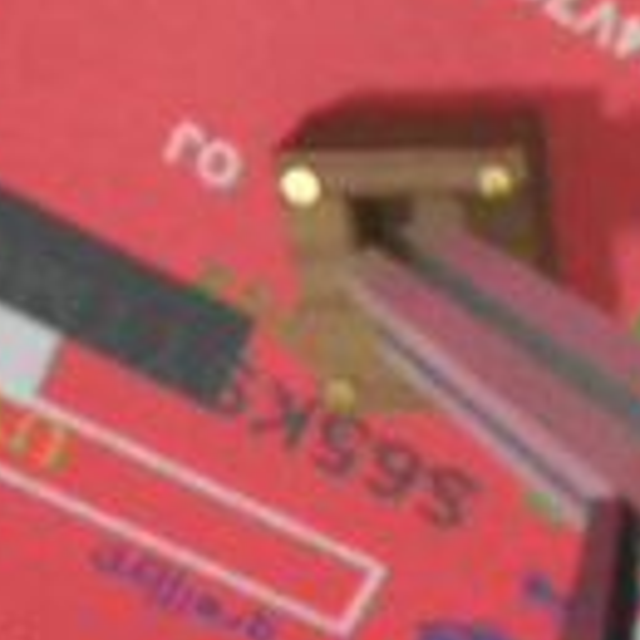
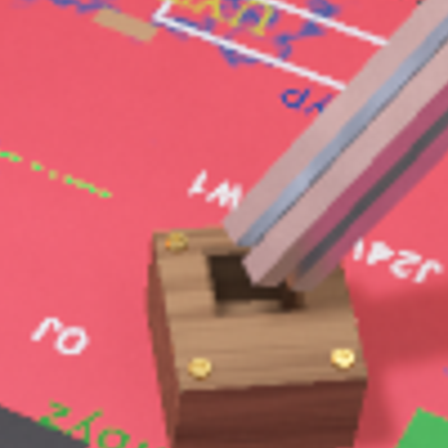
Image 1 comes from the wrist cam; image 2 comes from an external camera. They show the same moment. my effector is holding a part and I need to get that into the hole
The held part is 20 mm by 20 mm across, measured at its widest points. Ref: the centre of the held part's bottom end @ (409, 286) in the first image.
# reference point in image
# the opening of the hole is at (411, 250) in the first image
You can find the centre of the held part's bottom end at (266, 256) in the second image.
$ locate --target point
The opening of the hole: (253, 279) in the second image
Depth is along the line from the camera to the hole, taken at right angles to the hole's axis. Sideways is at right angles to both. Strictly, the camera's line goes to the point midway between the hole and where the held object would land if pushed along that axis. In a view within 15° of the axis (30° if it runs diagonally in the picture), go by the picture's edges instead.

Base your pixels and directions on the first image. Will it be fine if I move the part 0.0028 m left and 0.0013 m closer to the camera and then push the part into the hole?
Not yet. Swing the part's back end 24.7 degrees left and 22.6 degrees farther from the camera, pivoting on its tip. Twist it 17.2 degrees clockwise, as seen from its back end. Then make that move, and guide it straight in.
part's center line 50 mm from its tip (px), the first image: (527, 373)
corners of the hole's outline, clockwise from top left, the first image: (347, 199), (458, 197), (472, 300), (365, 302)
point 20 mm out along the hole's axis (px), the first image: (387, 293)
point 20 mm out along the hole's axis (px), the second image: (262, 223)
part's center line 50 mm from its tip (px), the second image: (399, 116)
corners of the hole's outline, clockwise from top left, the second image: (207, 251), (287, 246), (300, 307), (219, 312)
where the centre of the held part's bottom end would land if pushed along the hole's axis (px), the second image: (261, 286)
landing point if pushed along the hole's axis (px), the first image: (421, 263)

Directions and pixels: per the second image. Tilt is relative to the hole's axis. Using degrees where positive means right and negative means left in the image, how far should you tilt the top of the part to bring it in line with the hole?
-30.4°
